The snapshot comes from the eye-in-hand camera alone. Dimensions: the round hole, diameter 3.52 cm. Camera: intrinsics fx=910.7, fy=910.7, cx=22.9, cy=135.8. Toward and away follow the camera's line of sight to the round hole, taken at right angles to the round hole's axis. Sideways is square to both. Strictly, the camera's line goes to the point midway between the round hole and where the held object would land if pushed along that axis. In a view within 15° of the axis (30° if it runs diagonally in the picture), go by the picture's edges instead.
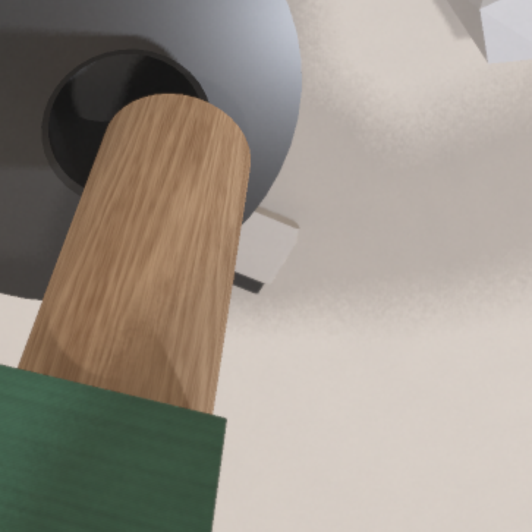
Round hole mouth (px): [126, 130]
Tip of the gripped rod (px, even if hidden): [176, 150]
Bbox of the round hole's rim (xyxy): [48, 56, 205, 200]
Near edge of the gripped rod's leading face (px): [156, 98]
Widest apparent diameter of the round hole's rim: 157 px
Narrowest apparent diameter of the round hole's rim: 142 px
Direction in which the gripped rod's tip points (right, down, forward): [0.28, -0.57, 0.77]
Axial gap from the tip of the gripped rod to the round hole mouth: 16.0 mm
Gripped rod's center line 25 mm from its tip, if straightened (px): [199, 206]
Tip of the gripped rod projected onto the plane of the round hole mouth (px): [164, 120]
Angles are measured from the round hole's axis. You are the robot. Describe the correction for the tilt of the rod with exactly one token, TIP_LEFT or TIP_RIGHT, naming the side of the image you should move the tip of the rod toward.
TIP_LEFT
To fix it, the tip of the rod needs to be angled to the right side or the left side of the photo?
It needs to be angled to the left side.
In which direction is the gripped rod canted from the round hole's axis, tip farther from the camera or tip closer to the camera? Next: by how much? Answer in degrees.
6° closer
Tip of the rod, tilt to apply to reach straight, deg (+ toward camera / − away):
-6°
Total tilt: 21°
